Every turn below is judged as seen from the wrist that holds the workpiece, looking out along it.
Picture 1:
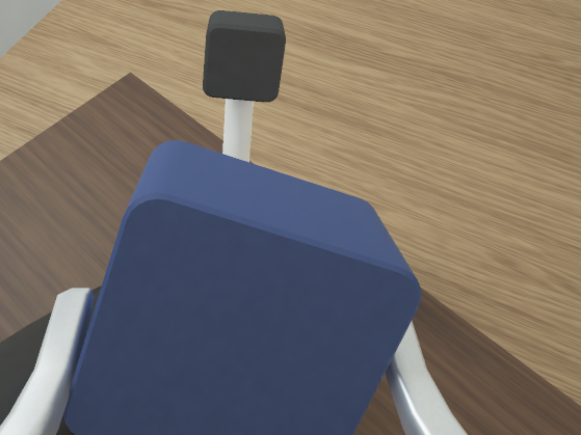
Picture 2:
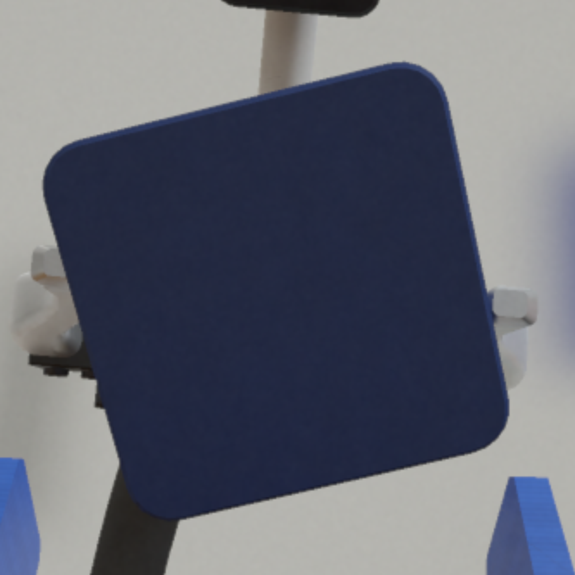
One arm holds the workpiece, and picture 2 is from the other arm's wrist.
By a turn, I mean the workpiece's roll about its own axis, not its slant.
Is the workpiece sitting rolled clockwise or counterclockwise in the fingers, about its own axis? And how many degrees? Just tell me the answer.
18.9 degrees clockwise
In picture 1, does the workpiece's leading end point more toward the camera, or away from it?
Away
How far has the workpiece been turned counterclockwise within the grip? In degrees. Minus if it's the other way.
-18.9
